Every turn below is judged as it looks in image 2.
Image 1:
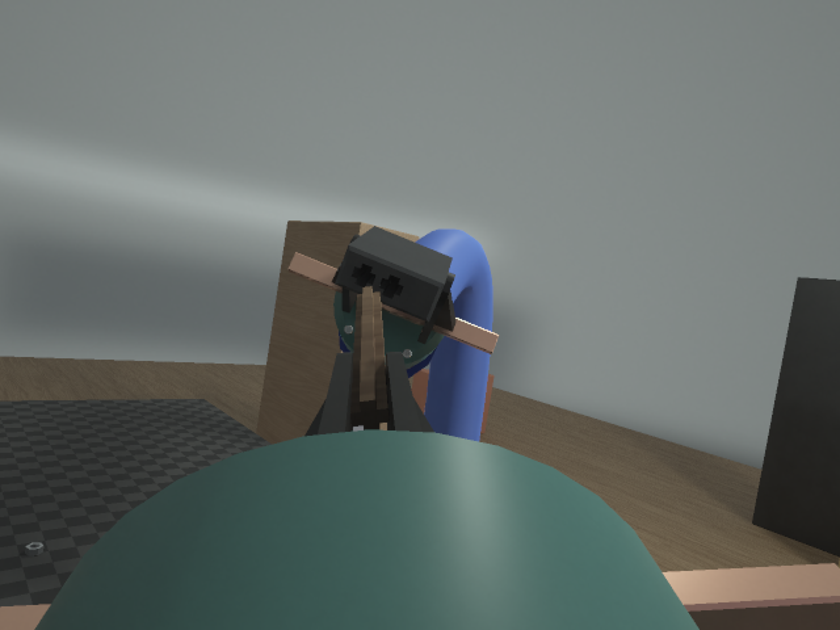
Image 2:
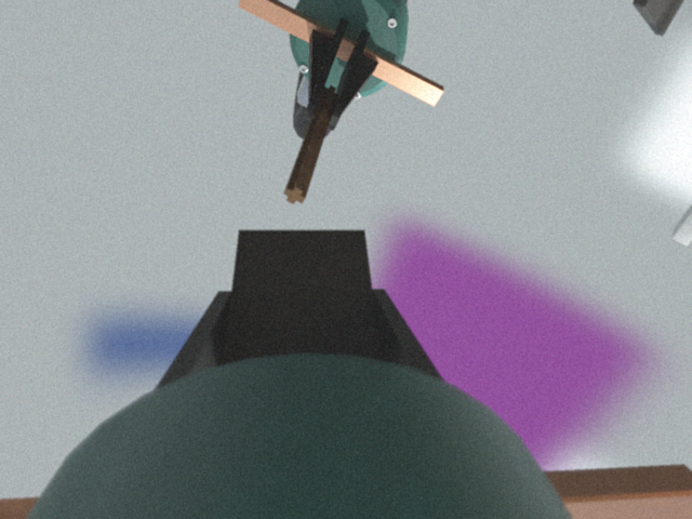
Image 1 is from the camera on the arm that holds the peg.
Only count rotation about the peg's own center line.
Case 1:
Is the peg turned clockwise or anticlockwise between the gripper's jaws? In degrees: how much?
clockwise, 7°

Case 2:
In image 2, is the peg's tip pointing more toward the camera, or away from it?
toward

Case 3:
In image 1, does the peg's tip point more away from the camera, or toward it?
away
